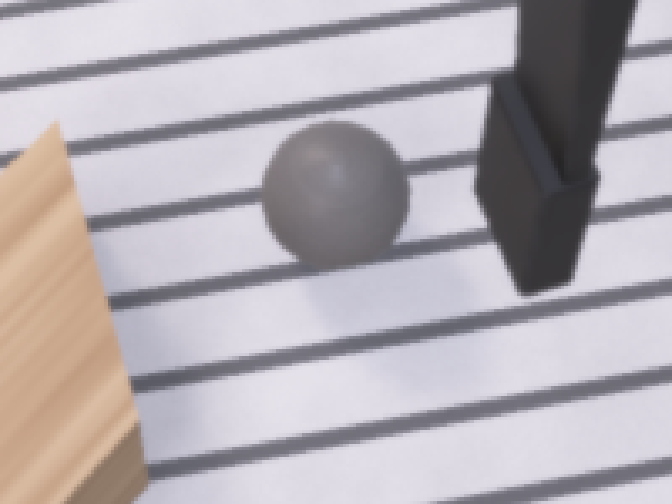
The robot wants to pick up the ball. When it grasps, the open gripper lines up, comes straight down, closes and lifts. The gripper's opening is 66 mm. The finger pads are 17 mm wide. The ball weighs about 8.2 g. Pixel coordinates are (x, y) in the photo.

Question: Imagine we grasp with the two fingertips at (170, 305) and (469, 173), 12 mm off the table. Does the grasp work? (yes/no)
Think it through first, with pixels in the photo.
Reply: Way in: clear.
The fingers overlap it by 18 mm from their tips.
Width at the pads: 30 mm
Once gripped, the pads press on it head-on.
Weight: about 8.2 g
Center of mass: (335, 195), 6 mm horizontally from the middle of where it's gripped
The pads can hold that.
Answer: yes
